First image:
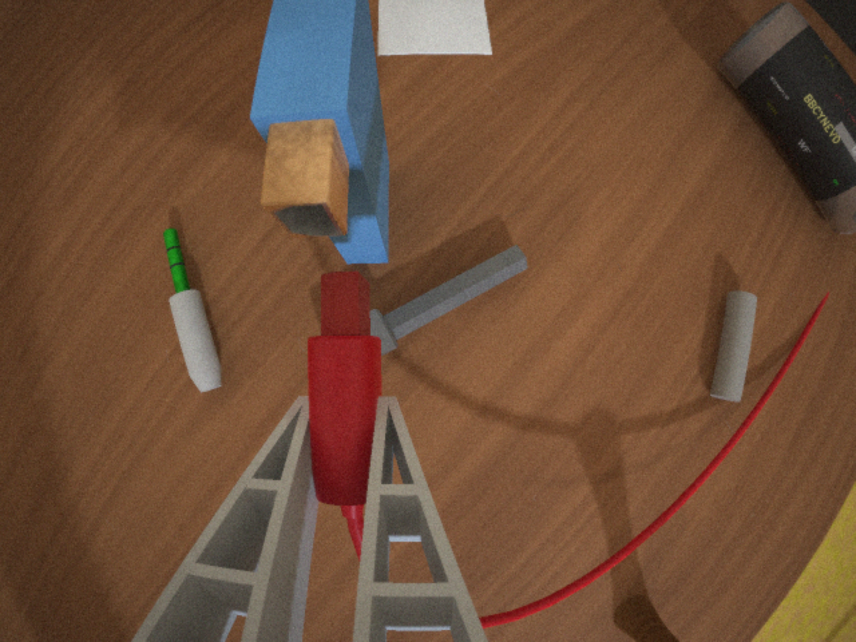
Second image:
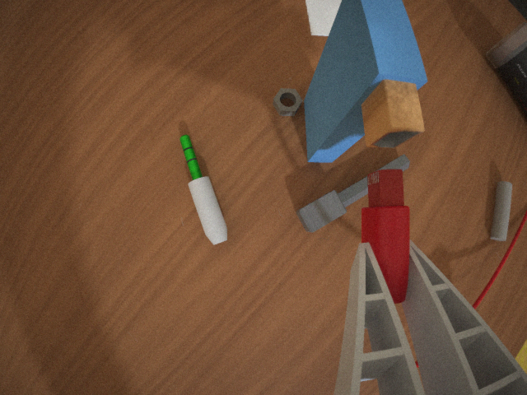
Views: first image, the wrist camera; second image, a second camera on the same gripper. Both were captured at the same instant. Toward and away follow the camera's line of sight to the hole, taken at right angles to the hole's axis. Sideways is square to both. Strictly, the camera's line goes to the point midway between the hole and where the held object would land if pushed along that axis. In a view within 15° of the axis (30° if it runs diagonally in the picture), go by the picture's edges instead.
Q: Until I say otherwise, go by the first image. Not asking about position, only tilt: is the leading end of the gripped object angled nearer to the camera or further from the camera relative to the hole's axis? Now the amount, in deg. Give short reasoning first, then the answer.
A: If it were straight, the gripped object would be seen about 79° from end-on
It's seen about 81° from end-on
Its tail end leans 81 - 79 = 2° further from the camera, so its leading end points nearer to the camera
Answer: 2 degrees nearer
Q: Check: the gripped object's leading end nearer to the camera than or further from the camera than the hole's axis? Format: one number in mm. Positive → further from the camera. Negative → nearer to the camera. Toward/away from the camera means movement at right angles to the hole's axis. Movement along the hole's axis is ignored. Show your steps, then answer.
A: The first image: leading end at [346, 277], hole at [307, 221]
The second image: leading end at [382, 172], hole at [393, 139]
Let g be the gap along the axis, d the offset away from the first image's camera, and s the offset to the right in the first image
s ≈ 7.5 mm
In the first image it looks 11.1 mm out along the axis: 0.95 g + 0.31 d - 0.02 s = 11.1
In the second image it looks -5.2 mm across the axis (right is positive): -0.66 d + 0.75 s = -5.2
Solving: g = 6.5 mm, d = 16.4 mm
Answer: 16.4
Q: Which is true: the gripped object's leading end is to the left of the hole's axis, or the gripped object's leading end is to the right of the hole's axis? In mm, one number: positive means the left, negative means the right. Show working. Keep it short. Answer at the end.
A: Leading end at [346, 277], hole at [307, 221]
Gap along the axis ≈ 6.4 mm
Pushed straight in, it lands at [346, 247]
Its miss has a component of 39.6 px to the right
Scale that way ≈ 5.26 px/mm
Offset = 39.6 / 5.26 = 7.5 mm
Answer: -7.5
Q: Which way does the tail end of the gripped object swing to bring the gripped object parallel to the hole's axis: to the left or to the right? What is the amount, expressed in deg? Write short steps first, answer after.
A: Leading end at [346, 277]
30 mm back along its center line: [348, 424]
If it were straight, that would be at [347, 425]
The difference has a component of 1.5 px to the right
At about 4.91 px/mm, that's 1.5 / 4.91 = 0.3 mm
Its tail end leans asin(0.3 / 30) = 1° that way, so its leading end points to the left
Answer: 1 degree left
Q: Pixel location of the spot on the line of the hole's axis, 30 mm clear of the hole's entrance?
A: [304, 400]
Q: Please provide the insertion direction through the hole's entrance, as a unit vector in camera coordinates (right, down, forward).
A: [-0.02, -1.00, 0.10]
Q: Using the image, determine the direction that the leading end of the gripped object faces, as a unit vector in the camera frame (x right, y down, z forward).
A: [-0.02, -1.00, 0.06]
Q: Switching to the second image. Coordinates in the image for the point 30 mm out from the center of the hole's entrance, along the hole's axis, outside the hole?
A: [400, 243]
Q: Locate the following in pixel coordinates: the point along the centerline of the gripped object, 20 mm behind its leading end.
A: [384, 229]
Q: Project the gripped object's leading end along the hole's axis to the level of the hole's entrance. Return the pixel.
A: [381, 154]
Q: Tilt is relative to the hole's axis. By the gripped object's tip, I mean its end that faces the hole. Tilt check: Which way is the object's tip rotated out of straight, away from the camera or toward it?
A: The tip is rotated 2° toward the camera.
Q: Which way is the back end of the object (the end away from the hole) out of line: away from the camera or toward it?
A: Away from the camera
